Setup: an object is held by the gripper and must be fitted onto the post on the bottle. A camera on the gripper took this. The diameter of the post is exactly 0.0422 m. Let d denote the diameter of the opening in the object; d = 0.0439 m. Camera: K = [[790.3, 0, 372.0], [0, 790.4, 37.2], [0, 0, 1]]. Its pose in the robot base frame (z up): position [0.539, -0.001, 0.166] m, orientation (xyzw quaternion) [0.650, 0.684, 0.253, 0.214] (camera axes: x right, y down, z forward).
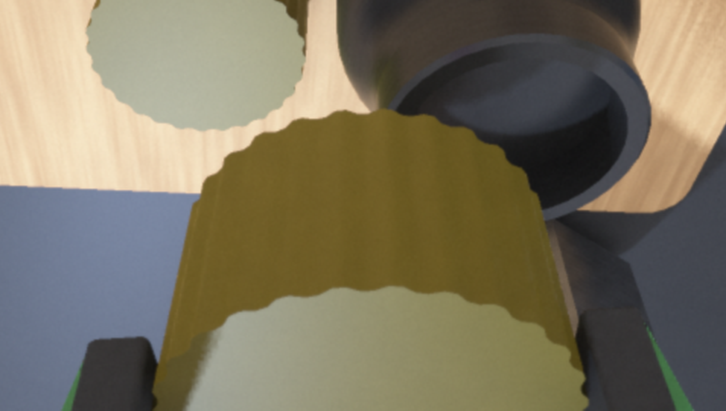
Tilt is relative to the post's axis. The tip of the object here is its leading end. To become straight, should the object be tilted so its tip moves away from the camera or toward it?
It should be tilted so its tip moves toward the camera.
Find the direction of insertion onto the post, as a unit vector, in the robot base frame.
[0.00, 0.00, -1.00]
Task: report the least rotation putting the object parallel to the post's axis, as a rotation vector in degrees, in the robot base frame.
[-1, 3, 0]
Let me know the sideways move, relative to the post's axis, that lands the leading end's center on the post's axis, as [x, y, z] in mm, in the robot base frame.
[-4.7, 23.1, 0.0]
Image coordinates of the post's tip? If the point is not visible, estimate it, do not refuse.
(514, 144)
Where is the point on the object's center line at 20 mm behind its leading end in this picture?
(369, 373)
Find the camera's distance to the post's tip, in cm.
12.5 cm
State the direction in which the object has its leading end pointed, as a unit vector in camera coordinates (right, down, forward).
[-0.02, -0.59, 0.81]
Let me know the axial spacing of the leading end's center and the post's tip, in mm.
14.9 mm
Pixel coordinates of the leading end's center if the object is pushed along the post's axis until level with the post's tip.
(363, 162)
